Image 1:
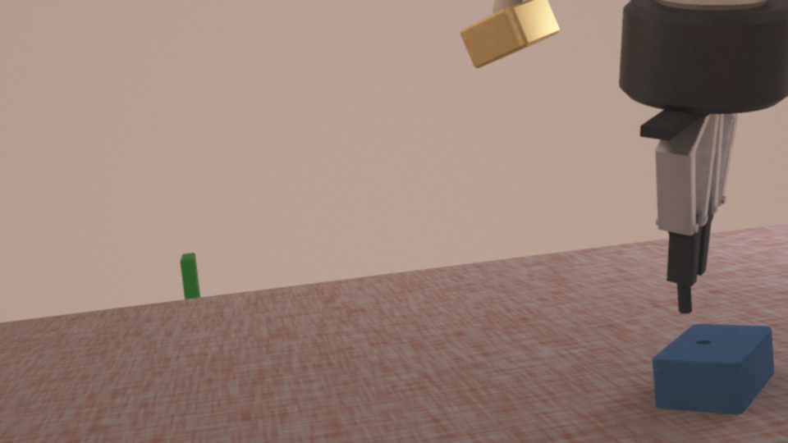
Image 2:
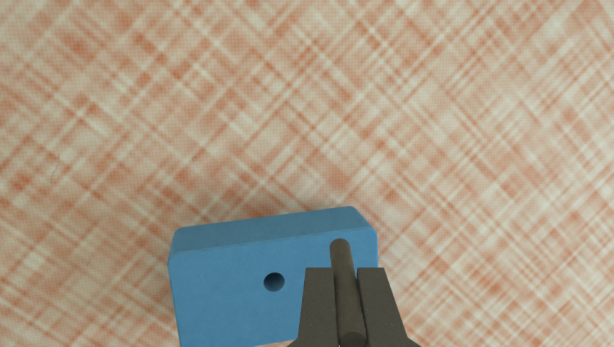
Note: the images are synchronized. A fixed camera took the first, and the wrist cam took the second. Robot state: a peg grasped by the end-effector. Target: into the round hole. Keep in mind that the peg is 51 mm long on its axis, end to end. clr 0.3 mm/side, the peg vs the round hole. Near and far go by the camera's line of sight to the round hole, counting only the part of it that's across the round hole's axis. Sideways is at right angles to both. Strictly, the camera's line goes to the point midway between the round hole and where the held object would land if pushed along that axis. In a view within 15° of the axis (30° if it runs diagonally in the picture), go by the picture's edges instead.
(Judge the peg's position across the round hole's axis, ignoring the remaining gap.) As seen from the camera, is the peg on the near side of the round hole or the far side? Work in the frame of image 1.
far

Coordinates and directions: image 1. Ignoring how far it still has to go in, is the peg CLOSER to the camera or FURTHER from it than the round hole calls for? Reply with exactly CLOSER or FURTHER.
FURTHER

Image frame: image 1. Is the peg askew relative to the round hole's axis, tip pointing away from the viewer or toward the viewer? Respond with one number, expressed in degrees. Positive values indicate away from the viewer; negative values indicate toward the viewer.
12

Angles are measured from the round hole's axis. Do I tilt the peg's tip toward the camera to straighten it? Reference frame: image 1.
Yes.

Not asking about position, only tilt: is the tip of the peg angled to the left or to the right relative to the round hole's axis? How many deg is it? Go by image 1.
Left, 1°
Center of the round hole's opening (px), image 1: (703, 342)
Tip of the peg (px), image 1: (685, 311)
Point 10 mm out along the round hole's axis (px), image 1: (702, 324)
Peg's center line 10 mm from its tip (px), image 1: (684, 295)
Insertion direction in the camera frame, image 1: [0.10, 0.99, 0.10]
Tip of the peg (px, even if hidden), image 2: (339, 246)
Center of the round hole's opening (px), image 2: (274, 282)
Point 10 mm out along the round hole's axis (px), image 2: (277, 295)
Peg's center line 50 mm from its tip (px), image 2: (352, 338)
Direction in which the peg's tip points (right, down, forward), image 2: [0.00, -0.33, 0.94]
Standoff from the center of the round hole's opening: 11.2 mm
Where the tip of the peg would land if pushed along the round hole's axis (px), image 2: (332, 235)
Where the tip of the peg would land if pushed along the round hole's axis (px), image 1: (686, 330)

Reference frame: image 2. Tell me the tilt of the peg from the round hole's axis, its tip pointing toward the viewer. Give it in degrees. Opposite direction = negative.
0

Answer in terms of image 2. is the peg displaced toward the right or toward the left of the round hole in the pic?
toward the right
